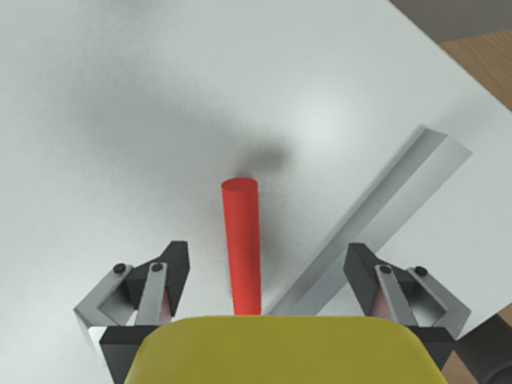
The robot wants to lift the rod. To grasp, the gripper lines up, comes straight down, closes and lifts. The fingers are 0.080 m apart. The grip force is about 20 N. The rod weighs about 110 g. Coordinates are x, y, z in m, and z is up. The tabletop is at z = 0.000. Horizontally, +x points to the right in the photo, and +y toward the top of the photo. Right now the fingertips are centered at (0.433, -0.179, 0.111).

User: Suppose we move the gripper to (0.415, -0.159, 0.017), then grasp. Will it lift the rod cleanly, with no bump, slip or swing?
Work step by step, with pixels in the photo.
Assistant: Open fingertips: (191, 160) and (288, 162)
Their height above the table: 0.017 m
Way in: clear.
Between the pads: nothing. They close 0.011 m to the side of it.
Answer: No.

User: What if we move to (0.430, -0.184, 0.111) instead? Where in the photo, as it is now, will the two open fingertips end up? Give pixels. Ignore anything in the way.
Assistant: (184, 261) and (338, 263)

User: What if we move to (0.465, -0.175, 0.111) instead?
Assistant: (253, 247) and (410, 249)
